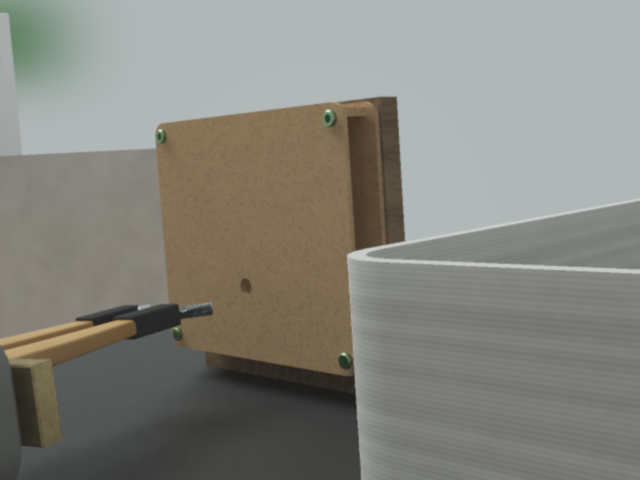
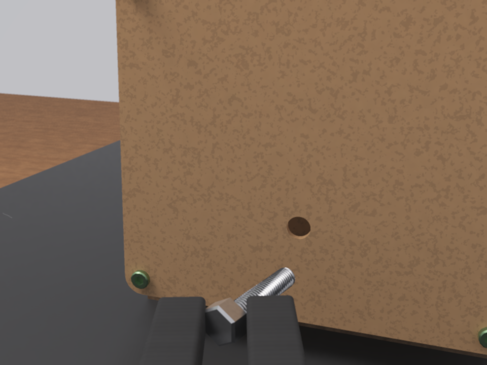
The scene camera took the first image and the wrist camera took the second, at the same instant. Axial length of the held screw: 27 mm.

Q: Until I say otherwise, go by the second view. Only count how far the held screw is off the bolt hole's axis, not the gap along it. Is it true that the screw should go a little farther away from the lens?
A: No
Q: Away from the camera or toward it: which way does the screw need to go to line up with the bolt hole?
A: toward
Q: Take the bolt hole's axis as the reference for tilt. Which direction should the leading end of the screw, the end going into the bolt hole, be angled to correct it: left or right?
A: left
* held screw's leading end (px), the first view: (211, 309)
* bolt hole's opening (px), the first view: (245, 286)
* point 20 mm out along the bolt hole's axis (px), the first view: (204, 294)
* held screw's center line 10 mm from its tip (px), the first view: (185, 312)
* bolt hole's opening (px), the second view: (298, 227)
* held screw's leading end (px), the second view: (286, 276)
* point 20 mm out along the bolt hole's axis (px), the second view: (286, 258)
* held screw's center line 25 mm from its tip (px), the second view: (223, 322)
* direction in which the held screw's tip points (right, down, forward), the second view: [0.57, -0.21, 0.80]
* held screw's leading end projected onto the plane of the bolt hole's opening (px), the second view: (297, 247)
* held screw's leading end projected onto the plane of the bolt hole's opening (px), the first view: (247, 301)
